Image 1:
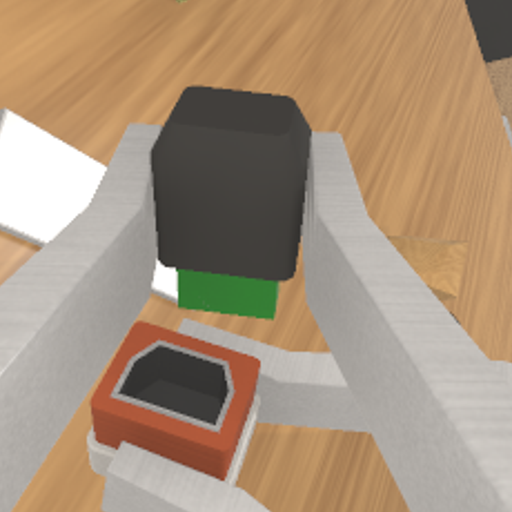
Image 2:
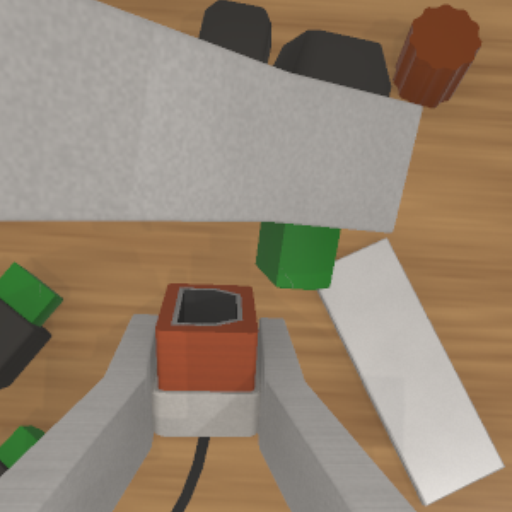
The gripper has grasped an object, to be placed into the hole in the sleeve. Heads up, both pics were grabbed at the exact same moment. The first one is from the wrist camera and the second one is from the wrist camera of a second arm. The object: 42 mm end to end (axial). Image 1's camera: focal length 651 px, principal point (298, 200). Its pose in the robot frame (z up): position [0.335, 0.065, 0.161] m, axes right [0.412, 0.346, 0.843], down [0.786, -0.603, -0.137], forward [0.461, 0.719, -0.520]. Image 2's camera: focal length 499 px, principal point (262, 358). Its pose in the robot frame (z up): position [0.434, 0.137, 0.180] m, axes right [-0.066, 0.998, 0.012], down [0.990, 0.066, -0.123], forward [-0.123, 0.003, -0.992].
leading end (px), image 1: (231, 292)
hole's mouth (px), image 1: (179, 381)
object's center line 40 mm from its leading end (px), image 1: (234, 119)
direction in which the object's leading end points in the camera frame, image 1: [-0.07, 0.79, 0.60]
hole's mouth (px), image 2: (208, 305)
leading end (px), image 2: (292, 278)
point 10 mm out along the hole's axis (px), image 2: (209, 261)
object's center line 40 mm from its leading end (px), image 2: (327, 58)
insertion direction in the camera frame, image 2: [-0.06, 0.88, 0.47]
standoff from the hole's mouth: 8.3 mm
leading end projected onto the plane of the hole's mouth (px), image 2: (288, 314)
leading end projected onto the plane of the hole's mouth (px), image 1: (228, 317)

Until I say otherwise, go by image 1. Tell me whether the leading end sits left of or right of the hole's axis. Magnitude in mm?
right, 8.5 mm

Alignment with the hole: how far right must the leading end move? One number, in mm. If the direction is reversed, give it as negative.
-8.5

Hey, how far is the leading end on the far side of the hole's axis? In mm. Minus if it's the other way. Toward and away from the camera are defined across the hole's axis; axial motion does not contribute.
+15.5

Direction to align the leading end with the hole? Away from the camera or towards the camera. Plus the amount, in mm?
towards, 15.5 mm

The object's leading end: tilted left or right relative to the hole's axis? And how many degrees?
right, 4.2 degrees

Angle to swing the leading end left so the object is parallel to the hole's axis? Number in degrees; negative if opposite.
+4.2

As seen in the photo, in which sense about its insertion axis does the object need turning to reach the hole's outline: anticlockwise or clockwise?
clockwise

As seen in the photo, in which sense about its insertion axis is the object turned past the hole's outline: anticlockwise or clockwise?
anticlockwise

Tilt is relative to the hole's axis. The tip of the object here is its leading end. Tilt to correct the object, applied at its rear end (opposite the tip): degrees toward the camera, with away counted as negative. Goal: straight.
6.0°

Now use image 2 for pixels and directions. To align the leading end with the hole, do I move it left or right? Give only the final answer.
left

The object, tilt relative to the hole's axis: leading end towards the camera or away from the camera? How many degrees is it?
towards, 6.0 degrees

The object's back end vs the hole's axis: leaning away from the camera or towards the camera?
away
